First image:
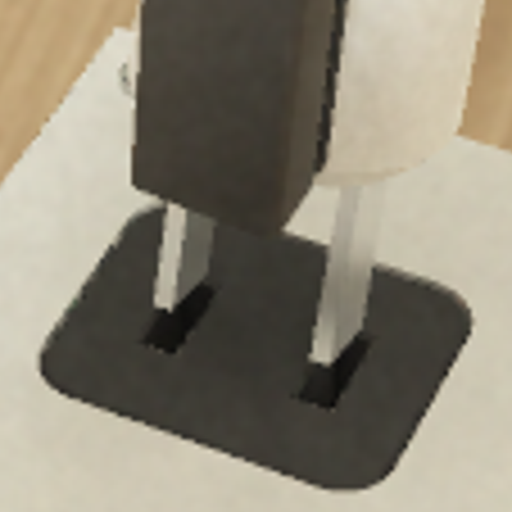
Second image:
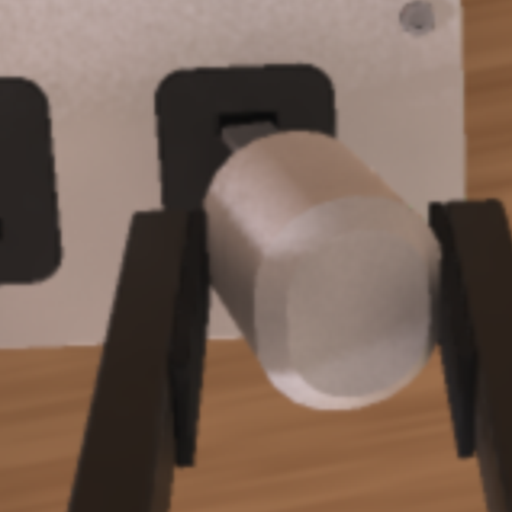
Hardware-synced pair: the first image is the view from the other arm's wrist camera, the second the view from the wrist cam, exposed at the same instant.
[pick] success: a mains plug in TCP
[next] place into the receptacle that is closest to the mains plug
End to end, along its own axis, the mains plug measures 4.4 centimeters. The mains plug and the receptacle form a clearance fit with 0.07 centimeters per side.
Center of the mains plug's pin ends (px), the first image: (256, 320)
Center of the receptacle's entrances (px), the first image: (256, 339)
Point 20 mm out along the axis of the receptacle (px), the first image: (266, 143)
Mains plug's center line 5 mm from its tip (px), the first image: (266, 262)
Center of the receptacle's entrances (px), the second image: (249, 171)
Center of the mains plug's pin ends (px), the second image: (247, 177)
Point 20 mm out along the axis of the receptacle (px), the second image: (244, 231)
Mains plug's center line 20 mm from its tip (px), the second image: (292, 231)
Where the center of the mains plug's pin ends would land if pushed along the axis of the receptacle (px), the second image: (248, 171)
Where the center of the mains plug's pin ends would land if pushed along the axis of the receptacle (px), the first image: (255, 339)
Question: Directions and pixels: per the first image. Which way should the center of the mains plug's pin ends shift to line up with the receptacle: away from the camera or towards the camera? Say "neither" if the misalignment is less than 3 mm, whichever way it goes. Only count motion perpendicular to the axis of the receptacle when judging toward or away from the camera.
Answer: neither
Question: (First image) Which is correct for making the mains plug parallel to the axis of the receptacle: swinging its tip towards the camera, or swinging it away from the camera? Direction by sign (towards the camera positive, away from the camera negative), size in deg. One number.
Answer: -16
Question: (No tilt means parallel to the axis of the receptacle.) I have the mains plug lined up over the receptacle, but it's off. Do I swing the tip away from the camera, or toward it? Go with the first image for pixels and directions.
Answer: Away from the camera.
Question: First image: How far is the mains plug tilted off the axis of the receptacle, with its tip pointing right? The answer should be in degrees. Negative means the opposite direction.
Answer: -6
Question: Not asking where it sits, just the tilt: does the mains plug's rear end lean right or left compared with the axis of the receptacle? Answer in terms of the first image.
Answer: Right
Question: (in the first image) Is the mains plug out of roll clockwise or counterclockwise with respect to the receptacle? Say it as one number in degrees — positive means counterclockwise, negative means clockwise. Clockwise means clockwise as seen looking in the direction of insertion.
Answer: -1
